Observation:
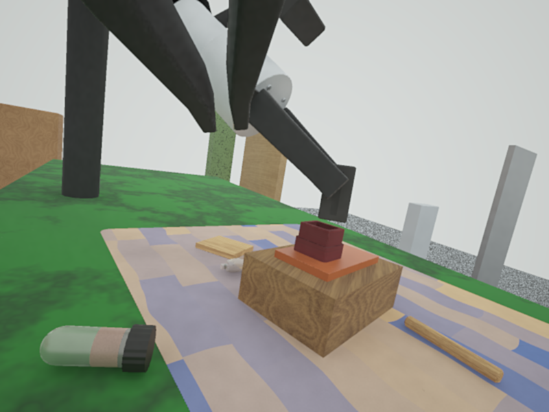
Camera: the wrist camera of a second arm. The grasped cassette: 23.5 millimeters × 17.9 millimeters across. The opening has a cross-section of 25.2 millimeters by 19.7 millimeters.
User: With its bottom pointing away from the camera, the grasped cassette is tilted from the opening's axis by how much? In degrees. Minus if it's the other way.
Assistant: 3

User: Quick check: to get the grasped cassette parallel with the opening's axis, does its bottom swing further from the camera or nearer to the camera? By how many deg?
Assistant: 3 deg nearer
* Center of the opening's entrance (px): (322, 225)
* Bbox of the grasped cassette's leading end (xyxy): [318, 214, 345, 223]
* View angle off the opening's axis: 79 deg
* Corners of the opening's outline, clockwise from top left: (305, 222), (317, 221), (339, 228), (328, 229)

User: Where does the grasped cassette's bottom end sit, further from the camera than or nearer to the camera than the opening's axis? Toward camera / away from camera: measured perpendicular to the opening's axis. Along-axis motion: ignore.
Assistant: Nearer
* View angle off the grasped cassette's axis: 78 deg

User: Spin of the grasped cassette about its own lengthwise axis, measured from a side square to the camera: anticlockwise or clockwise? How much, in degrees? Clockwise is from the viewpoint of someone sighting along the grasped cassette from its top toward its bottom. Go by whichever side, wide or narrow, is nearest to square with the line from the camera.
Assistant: 1 deg anticlockwise

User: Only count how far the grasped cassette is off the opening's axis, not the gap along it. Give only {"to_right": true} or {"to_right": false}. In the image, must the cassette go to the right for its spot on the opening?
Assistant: {"to_right": false}

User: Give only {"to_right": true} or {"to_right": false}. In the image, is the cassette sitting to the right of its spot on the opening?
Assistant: {"to_right": true}
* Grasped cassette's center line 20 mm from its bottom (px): (336, 195)

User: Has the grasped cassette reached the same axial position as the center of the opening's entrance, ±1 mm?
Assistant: No
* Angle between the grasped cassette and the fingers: 54 deg
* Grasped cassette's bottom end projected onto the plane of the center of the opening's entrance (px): (329, 232)
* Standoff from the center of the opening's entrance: 12.1 mm

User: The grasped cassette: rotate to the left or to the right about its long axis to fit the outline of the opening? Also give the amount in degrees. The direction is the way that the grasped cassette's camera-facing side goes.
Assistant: 31 deg left

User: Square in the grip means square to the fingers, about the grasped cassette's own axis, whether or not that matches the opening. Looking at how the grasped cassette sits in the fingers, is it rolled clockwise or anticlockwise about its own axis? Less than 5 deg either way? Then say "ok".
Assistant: Anticlockwise
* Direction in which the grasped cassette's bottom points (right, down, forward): [-0.12, 0.97, 0.20]
